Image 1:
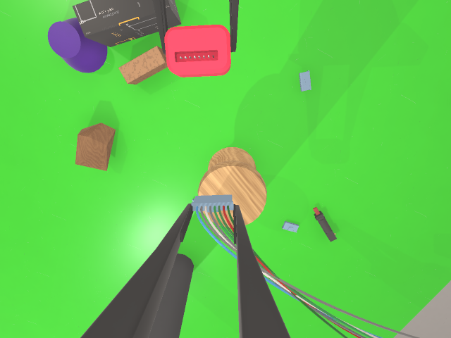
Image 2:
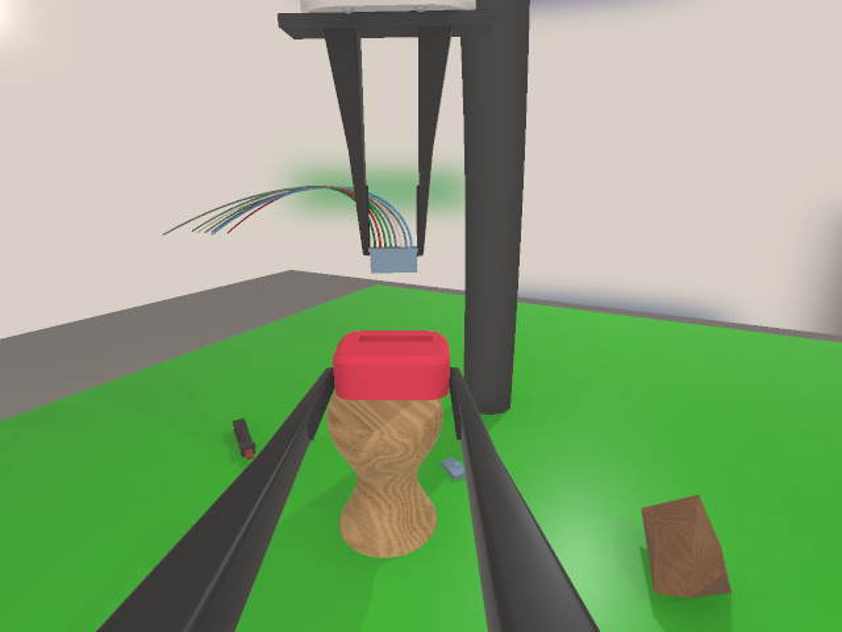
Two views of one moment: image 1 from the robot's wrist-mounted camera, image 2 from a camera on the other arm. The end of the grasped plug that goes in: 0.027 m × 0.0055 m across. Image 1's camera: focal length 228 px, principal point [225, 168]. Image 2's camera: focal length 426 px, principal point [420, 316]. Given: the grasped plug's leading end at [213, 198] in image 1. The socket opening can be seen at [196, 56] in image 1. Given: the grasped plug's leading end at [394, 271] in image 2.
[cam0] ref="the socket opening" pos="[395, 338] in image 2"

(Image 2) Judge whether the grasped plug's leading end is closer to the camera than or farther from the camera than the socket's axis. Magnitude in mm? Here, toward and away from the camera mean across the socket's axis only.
Farther, 97.2 mm
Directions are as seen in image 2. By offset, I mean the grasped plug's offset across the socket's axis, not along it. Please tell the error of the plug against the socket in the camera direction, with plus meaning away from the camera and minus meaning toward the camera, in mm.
+97.2 mm
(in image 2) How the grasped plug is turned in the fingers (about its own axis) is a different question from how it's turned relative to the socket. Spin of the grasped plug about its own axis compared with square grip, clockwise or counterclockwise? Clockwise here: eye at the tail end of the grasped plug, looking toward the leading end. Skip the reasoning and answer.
Counterclockwise
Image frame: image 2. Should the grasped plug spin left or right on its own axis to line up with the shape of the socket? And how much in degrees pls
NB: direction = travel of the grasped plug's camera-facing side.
0 degrees
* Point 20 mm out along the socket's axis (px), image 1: [191, 48]
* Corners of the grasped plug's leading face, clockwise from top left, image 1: [195, 195], [232, 194], [232, 201], [195, 202]
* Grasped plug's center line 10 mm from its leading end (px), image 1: [212, 204]
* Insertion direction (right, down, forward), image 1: [0.02, -0.27, 0.96]
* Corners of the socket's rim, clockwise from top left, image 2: [360, 335], [431, 335], [432, 341], [358, 341]
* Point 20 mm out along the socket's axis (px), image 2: [394, 287]
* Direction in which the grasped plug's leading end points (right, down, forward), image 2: [0.01, 0.94, 0.34]
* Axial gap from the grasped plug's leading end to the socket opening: 2.0 mm
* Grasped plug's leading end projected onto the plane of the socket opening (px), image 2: [394, 275]
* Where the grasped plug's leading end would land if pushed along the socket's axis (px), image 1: [214, 197]
